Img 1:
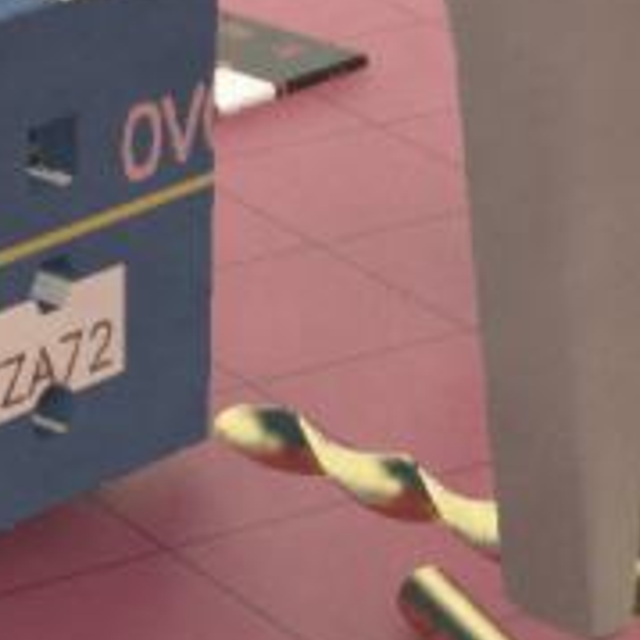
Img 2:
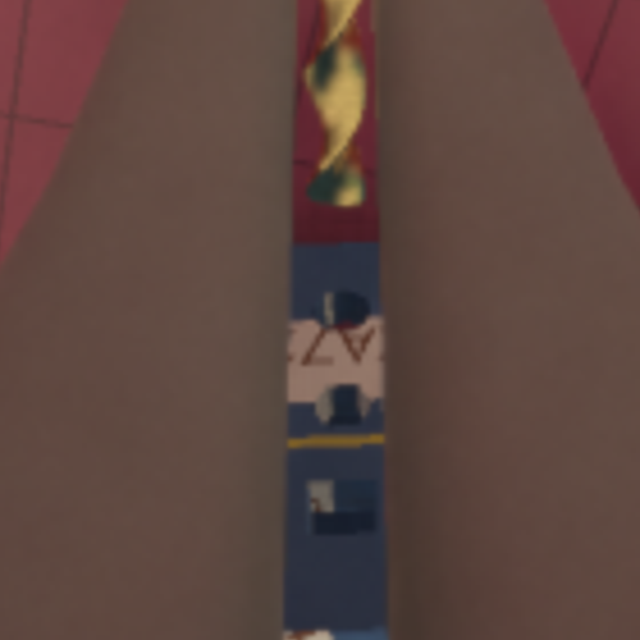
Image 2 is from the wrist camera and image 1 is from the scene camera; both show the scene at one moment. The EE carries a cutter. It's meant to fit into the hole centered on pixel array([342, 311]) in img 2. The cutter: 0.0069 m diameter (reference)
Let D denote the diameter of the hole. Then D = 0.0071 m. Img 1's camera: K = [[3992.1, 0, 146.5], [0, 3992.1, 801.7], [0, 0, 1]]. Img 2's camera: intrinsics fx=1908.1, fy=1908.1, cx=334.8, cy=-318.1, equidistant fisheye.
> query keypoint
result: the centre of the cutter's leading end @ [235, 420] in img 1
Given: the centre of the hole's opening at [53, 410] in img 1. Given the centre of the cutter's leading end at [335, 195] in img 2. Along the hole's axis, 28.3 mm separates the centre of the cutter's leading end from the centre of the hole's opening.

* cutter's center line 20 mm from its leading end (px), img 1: [369, 475]
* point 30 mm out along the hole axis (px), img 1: [251, 487]
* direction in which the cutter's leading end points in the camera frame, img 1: [-0.69, -0.35, 0.63]
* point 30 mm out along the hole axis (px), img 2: [326, 137]
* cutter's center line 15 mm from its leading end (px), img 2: [335, 97]
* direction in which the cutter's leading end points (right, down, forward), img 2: [0.00, 0.87, 0.49]
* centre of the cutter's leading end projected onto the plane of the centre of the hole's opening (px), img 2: [349, 357]
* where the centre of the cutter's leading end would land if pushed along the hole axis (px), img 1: [48, 349]

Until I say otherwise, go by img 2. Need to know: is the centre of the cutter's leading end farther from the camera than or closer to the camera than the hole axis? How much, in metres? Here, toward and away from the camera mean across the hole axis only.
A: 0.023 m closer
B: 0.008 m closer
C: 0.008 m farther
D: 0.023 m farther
B

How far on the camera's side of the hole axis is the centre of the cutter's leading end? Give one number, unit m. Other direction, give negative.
0.008

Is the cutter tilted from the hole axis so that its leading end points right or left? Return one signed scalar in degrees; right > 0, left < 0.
-3

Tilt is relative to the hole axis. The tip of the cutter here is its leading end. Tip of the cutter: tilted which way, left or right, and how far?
3° to the left
